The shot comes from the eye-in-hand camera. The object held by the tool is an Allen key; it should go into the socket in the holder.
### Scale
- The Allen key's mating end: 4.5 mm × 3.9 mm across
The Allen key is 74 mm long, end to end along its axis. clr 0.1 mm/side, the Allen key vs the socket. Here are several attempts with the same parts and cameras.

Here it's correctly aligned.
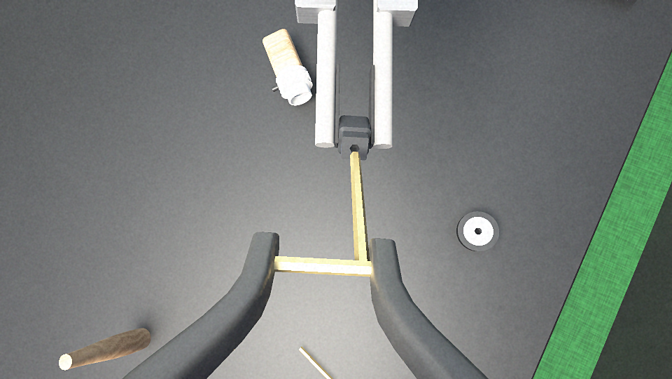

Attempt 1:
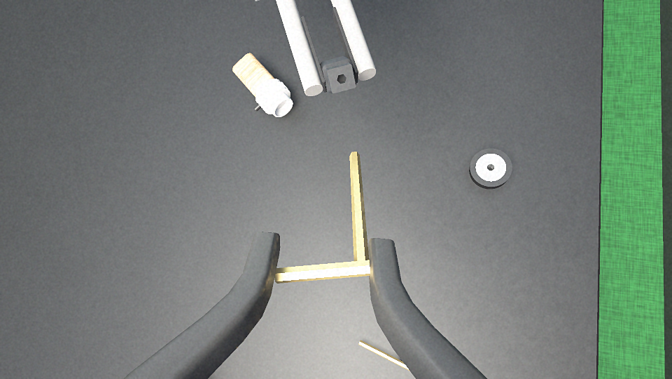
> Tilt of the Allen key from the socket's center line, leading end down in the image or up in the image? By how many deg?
up, 7°
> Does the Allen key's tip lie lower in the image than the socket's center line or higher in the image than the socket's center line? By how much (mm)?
lower, 29 mm
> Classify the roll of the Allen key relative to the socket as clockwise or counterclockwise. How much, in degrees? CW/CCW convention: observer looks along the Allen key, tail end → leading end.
clockwise, 6°
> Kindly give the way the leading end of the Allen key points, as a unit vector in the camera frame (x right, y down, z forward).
[0.01, -0.52, 0.85]

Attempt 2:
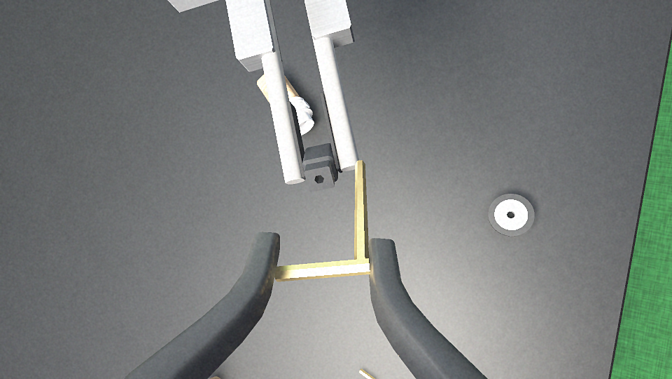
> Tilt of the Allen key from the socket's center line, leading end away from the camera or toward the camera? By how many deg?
away, 3°
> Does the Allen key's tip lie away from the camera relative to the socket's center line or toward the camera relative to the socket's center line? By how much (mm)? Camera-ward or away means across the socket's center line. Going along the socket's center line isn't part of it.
toward, 9 mm
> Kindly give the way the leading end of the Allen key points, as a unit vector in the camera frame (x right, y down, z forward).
[0.05, -0.47, 0.88]

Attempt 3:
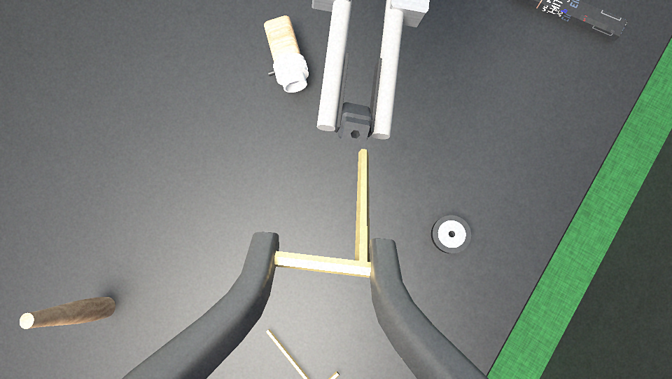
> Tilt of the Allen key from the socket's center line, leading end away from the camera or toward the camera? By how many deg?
toward, 1°
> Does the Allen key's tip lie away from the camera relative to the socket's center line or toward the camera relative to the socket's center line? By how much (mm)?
away, 1 mm
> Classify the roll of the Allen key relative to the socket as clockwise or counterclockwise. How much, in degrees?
counterclockwise, 6°
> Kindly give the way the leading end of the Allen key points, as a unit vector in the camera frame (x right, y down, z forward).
[0.06, -0.54, 0.84]

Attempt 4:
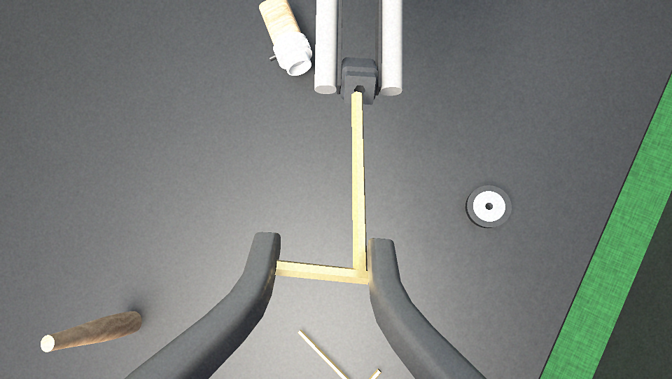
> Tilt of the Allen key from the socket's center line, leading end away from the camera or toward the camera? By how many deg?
toward, 27°
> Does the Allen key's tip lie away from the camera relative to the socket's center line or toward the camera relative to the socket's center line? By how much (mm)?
0 mm
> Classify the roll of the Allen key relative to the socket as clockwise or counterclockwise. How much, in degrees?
clockwise, 13°
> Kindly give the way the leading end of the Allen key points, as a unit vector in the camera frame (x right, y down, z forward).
[0.01, -0.86, 0.50]
